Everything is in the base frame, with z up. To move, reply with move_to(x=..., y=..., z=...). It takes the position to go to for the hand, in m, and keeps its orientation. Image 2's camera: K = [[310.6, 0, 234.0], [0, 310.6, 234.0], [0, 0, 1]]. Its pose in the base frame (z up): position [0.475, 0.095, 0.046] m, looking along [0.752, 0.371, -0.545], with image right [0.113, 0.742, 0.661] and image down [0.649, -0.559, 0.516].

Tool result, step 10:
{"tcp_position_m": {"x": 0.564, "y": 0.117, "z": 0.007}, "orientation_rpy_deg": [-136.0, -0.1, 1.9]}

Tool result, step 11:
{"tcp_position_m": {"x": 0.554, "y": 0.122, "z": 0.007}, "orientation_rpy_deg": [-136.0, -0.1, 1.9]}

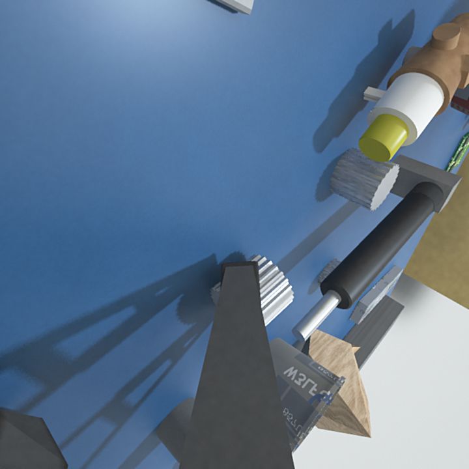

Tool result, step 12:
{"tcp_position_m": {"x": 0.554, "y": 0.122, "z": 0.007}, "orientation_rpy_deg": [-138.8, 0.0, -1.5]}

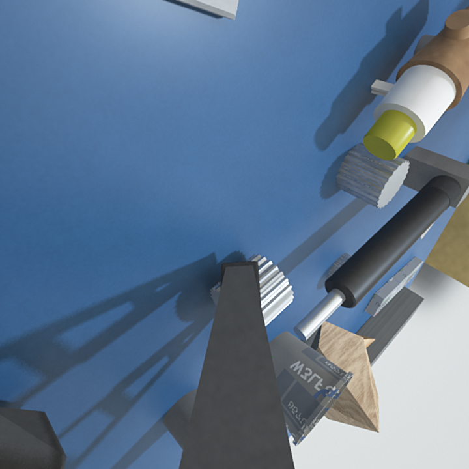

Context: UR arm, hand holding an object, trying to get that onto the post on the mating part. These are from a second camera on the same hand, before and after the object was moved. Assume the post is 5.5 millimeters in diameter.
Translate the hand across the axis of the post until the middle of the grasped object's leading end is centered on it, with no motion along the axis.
move_to(x=0.576, y=0.121, z=0.019)
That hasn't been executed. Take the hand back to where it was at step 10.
move_to(x=0.564, y=0.117, z=0.007)
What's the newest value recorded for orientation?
[-138.8, 0.0, -1.5]
